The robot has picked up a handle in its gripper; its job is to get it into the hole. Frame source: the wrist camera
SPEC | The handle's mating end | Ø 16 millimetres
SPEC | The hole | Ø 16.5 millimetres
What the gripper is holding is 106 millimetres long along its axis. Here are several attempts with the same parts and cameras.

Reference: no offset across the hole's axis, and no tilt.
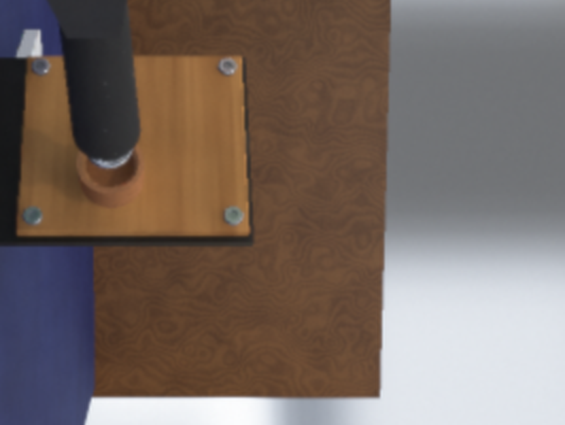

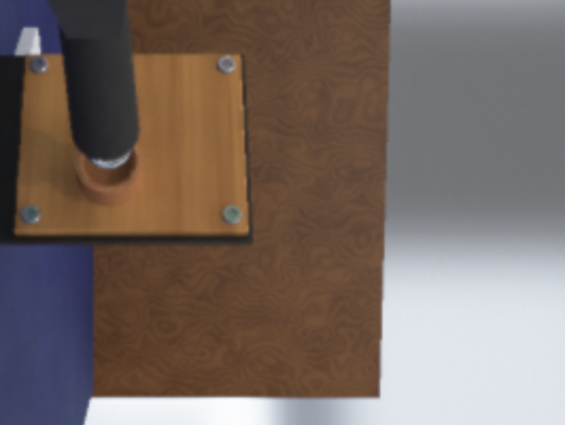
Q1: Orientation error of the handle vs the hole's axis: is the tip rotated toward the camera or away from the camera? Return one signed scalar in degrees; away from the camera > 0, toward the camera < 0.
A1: 0
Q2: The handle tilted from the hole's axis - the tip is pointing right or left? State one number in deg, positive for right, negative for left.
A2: 0
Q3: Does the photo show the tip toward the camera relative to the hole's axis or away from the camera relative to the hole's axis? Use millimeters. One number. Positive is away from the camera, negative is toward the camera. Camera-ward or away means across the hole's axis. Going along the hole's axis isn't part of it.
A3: 0
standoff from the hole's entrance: 10 mm

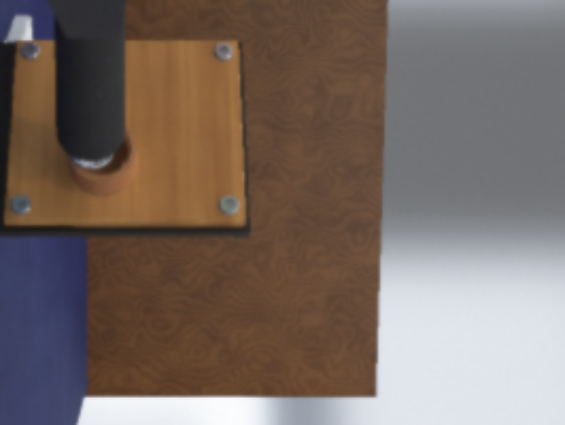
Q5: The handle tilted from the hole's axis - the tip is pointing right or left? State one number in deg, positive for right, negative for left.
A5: -3
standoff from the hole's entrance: 2 mm

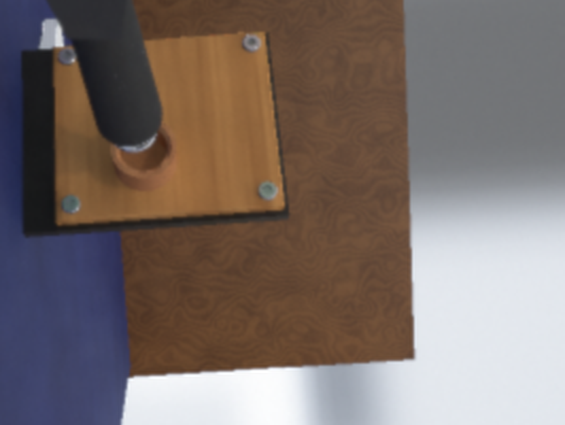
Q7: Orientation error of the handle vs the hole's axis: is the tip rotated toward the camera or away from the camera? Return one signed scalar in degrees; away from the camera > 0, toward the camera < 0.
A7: 1
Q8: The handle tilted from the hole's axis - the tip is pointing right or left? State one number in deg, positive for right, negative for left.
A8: 3
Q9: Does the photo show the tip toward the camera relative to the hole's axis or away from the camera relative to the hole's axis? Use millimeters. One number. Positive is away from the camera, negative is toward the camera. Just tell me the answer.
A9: -1
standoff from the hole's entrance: 15 mm

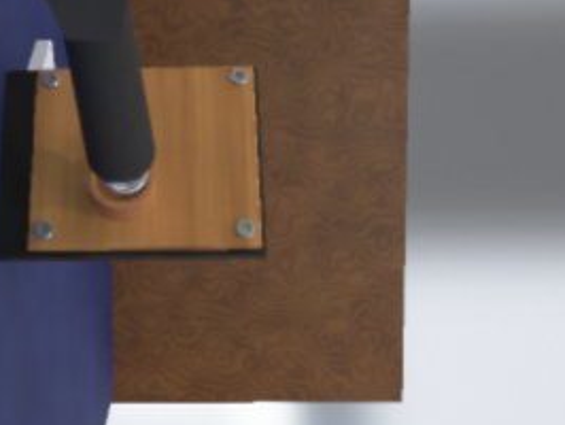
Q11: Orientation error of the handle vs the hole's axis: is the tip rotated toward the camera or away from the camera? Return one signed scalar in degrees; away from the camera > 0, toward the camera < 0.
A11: -6
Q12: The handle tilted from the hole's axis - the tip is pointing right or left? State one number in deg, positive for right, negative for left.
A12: 1
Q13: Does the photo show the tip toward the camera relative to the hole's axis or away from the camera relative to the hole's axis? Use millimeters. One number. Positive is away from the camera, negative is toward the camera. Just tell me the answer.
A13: -4
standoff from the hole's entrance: 12 mm

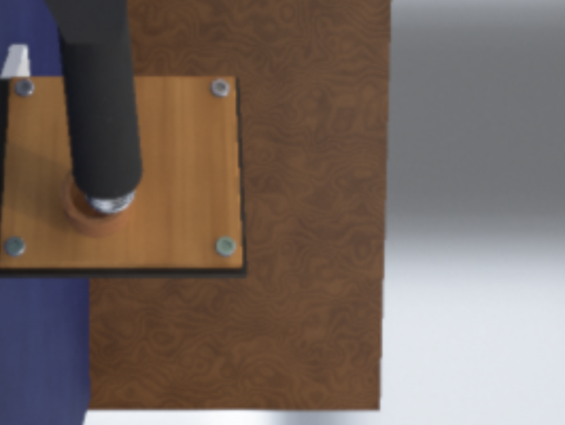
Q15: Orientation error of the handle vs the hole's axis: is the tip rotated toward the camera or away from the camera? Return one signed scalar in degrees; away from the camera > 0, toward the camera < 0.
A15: -10
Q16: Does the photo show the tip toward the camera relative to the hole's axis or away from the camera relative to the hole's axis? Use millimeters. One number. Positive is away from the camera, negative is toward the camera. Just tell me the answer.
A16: -3
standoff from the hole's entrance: 4 mm

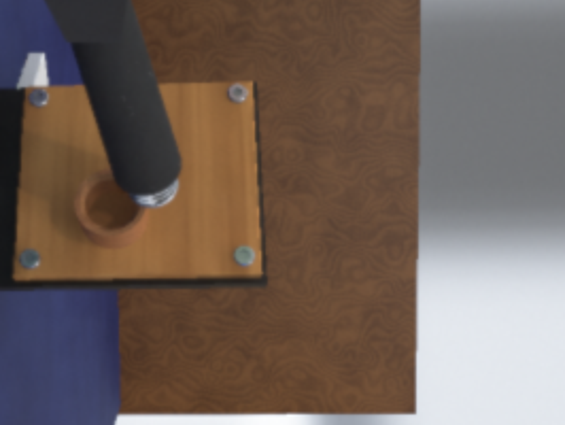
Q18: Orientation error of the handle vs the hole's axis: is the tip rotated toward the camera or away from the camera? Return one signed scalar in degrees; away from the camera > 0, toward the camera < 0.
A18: -11
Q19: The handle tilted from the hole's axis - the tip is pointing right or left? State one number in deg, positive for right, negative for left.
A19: 6
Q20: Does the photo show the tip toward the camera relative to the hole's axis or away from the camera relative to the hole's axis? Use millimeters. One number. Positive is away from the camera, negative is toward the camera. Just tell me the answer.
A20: 2
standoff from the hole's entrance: 2 mm

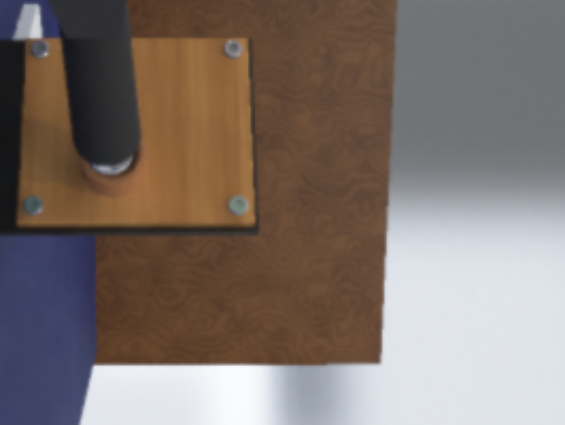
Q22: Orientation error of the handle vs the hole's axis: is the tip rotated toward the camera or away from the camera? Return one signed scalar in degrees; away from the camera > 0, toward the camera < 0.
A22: -5
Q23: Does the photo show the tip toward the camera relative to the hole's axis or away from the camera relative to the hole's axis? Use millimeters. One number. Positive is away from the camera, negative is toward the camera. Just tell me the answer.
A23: -2
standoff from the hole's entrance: 4 mm
